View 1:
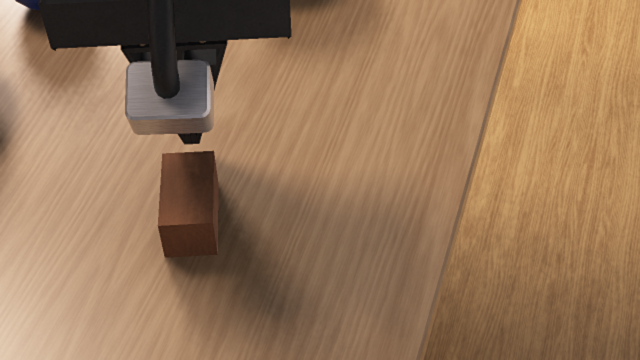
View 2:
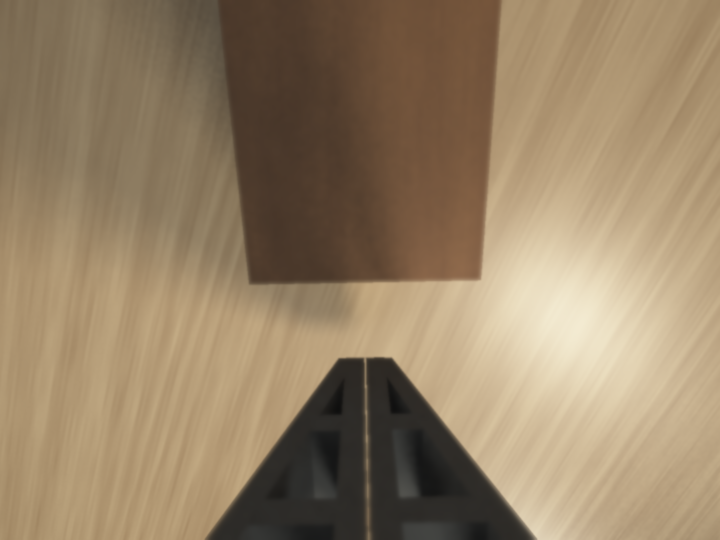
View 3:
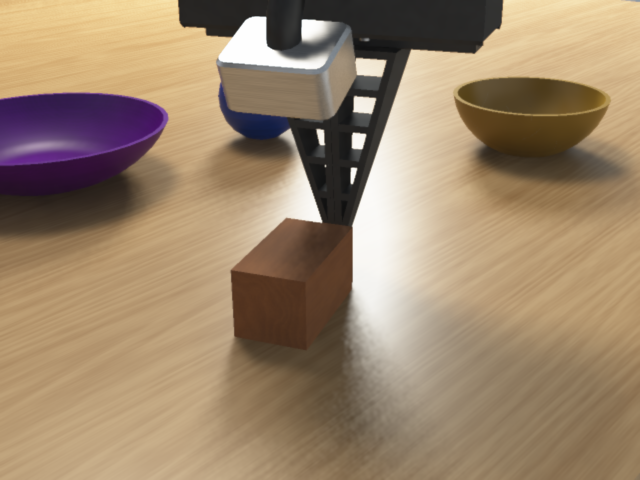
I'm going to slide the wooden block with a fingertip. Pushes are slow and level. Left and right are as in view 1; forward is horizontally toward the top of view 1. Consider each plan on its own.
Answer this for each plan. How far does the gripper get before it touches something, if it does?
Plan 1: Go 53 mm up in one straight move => All the way
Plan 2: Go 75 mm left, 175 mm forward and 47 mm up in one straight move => All the way
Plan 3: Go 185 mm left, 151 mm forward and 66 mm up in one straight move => All the way
